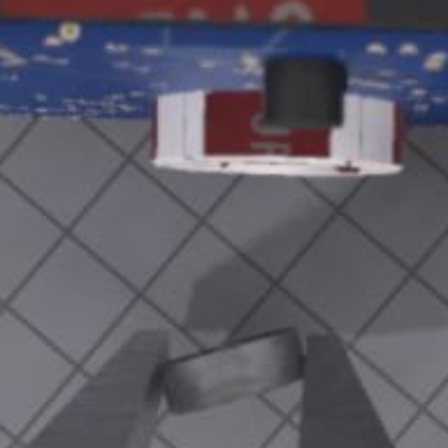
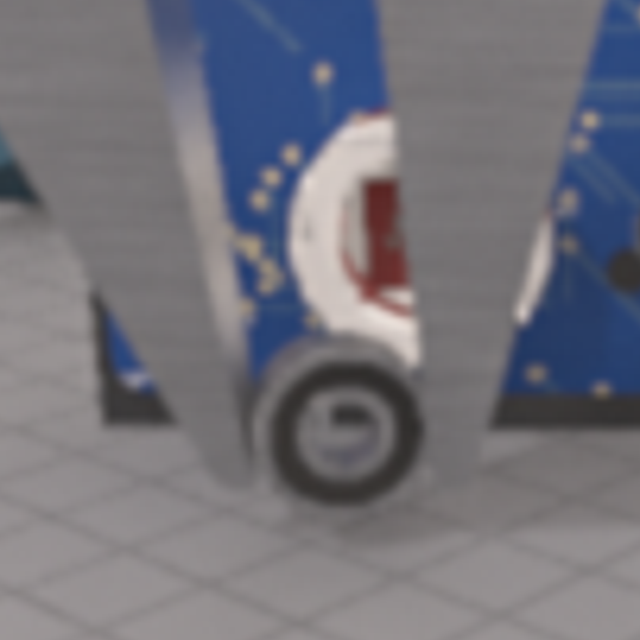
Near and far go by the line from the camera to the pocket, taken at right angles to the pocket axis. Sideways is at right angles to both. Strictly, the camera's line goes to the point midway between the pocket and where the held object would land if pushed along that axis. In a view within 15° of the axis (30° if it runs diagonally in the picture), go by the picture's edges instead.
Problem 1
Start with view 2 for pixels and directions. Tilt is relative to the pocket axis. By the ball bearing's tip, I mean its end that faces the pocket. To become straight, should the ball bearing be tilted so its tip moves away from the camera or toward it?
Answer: It should be tilted so its tip moves toward the camera.
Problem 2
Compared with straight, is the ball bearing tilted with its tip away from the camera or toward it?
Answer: It's tilted with its tip away from the camera.
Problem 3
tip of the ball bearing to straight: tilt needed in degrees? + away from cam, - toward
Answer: -9°
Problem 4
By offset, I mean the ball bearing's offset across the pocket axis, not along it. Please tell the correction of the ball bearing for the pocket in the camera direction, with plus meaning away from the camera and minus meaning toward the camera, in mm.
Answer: -15 mm
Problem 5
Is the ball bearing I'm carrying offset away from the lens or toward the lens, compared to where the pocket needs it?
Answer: It's offset away from the lens.
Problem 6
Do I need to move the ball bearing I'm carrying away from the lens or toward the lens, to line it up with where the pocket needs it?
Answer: I need to move it toward the lens.
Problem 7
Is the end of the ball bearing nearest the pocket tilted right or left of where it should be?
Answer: left
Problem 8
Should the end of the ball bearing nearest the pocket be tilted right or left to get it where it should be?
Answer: right
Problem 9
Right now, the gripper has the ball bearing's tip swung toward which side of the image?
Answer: Left
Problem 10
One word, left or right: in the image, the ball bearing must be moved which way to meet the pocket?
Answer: right
